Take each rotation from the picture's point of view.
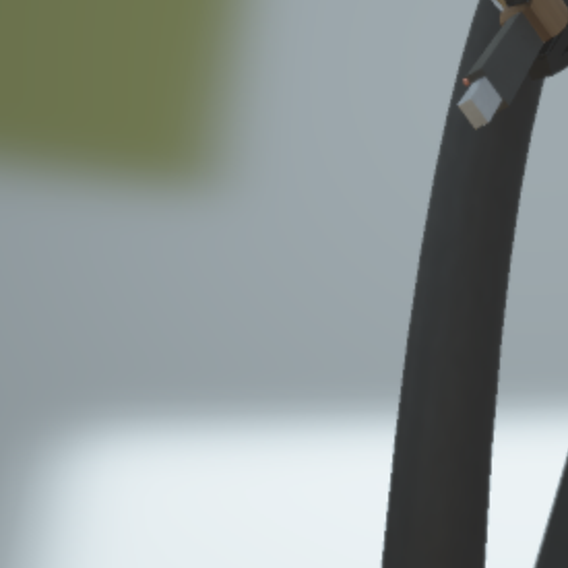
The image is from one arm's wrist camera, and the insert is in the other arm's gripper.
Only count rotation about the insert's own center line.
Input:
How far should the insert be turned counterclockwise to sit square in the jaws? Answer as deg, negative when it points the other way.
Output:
-17
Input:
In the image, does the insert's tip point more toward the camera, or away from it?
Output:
Toward
